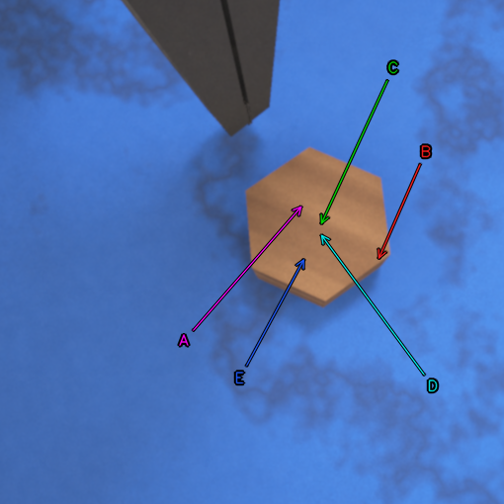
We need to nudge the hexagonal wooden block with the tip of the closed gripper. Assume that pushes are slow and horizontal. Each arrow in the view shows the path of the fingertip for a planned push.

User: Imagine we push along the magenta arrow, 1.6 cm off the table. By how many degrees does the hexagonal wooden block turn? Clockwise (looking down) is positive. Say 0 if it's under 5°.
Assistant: 27
